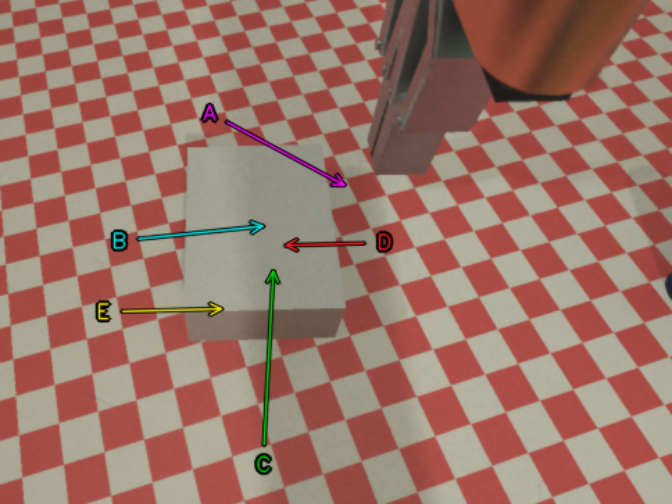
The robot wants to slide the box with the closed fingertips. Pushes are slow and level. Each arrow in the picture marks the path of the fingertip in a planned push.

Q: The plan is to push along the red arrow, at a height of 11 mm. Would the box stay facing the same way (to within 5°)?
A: Yes.

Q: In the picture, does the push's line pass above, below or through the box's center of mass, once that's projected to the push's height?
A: Through it

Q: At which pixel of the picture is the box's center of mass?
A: [258, 238]

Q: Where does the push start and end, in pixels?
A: From [364, 243] to [286, 245]
